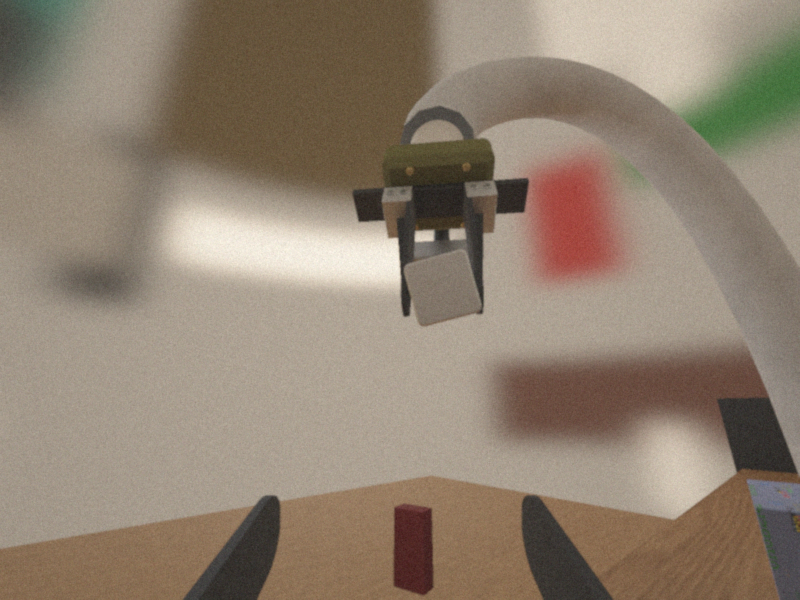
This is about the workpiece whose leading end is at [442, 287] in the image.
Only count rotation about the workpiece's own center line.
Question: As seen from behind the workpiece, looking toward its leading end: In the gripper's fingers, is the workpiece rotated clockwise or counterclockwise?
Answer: Clockwise

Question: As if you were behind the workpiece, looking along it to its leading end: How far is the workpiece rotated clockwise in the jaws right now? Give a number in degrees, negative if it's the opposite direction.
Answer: 13.3
